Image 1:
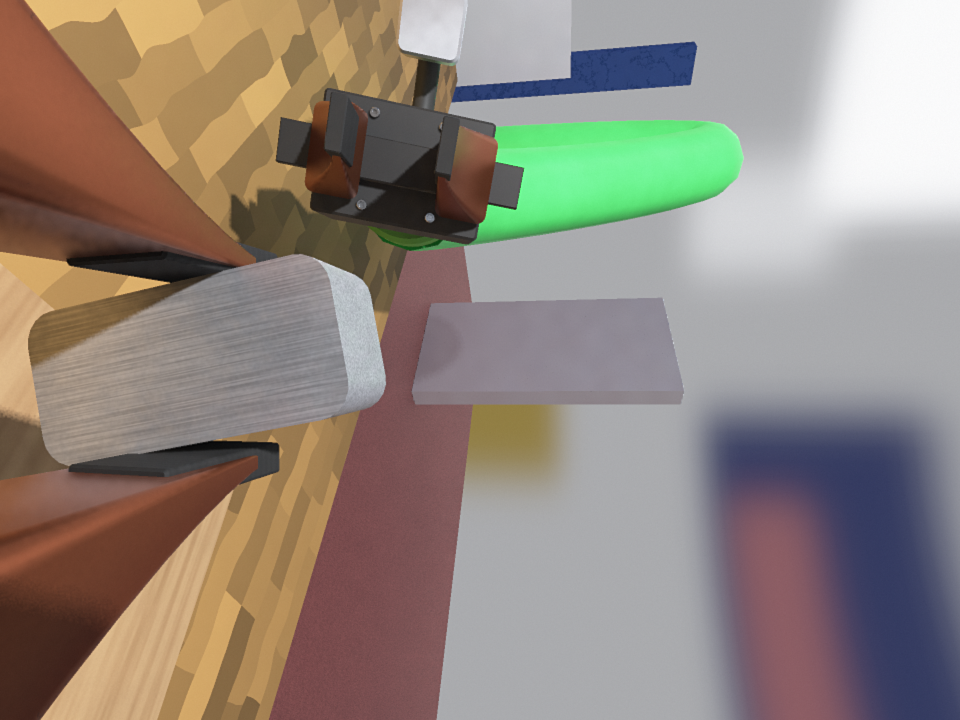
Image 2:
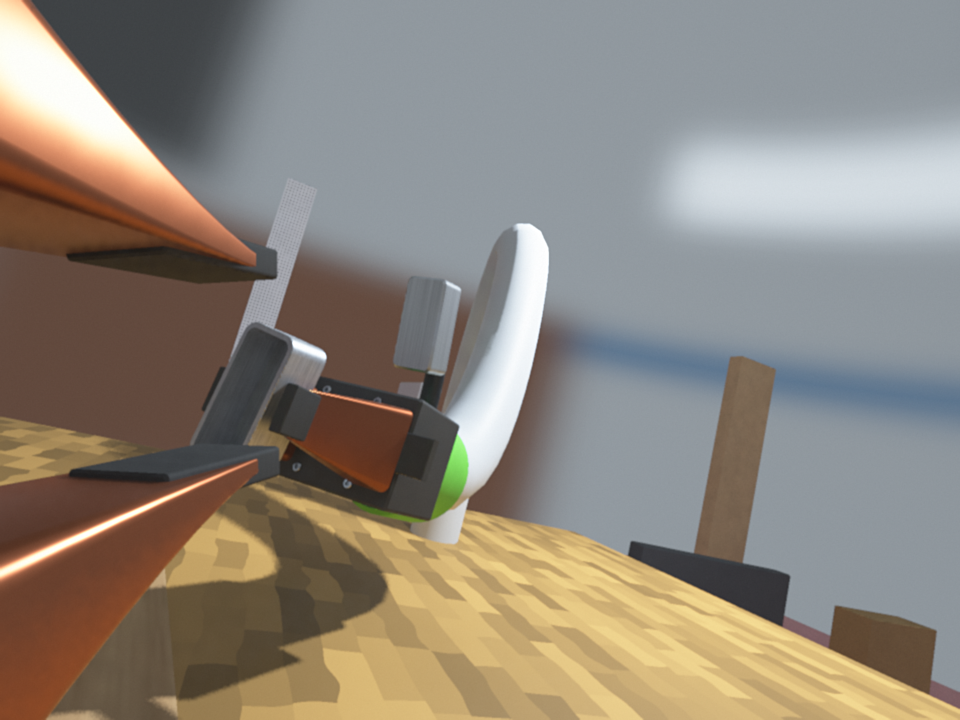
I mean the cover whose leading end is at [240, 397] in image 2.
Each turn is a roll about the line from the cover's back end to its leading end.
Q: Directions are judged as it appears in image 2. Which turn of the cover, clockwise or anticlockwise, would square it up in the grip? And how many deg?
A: Anticlockwise, 10 degrees
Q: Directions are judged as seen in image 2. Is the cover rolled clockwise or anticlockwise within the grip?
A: Clockwise
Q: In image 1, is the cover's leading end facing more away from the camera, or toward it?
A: Away
